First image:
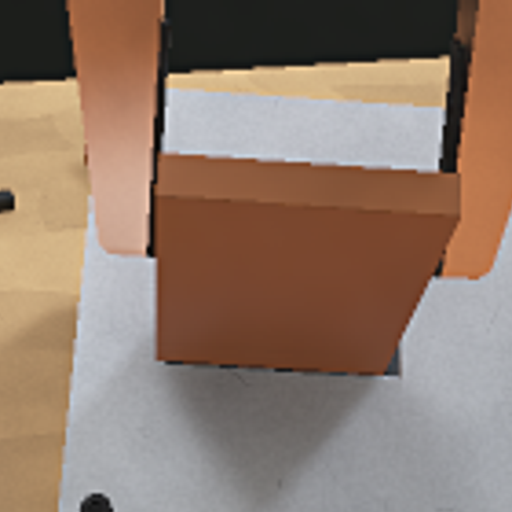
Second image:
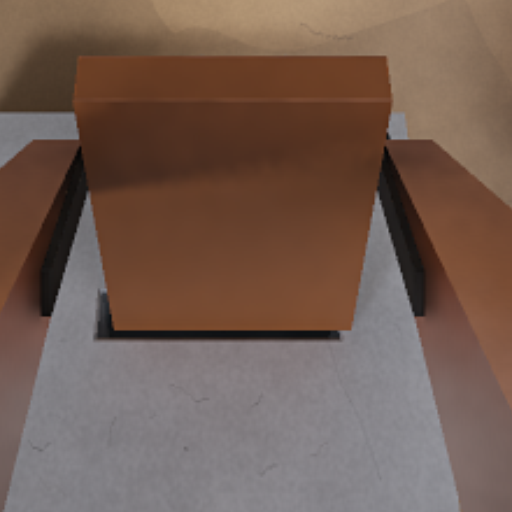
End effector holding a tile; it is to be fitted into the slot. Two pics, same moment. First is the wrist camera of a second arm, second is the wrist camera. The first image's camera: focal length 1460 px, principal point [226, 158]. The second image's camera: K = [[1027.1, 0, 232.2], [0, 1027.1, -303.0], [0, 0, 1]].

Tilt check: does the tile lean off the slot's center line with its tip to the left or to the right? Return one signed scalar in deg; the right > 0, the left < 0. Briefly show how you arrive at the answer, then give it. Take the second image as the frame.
Tip at [232, 310]
50 mm back along its center line: [232, 136]
If it were straight, that would be at [232, 136]
The difference has a component of 0.0 px to the right
At about 8.46 px/mm, that's 0.0 / 8.46 = 0.0 mm
Its rear end leans asin(0.0 / 50) = 0° that way
So: 0
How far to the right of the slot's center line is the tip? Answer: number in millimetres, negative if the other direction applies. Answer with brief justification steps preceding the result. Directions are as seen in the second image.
Tip at [232, 310], slot at [218, 314]
Gap along the axis ≈ 0.2 mm
Pushed straight in, it lands at [232, 310]
Its miss has a component of 14.4 px to the right
Scale that way ≈ 6.74 px/mm
Offset = 14.4 / 6.74 = 2.1 mm
So: 2.1
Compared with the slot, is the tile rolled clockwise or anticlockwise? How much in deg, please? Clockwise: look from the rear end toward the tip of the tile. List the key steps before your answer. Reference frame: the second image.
Across its tip, its midline runs from [115, 310] to [349, 310]
Matched to the slot, that would run from [115, 310] to [349, 310]
So it's rolled about 0°
So: 0°
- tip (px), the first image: [269, 350]
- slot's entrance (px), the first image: [283, 348]
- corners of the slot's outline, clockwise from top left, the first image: [169, 321], [399, 336], [399, 376], [166, 361]
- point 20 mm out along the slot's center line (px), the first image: [295, 305]
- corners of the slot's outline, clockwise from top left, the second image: [100, 291], [336, 291], [339, 337], [96, 337]
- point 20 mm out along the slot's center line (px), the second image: [217, 254]
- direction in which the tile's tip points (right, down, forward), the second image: [0.00, 0.78, 0.62]
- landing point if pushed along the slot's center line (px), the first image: [269, 350]
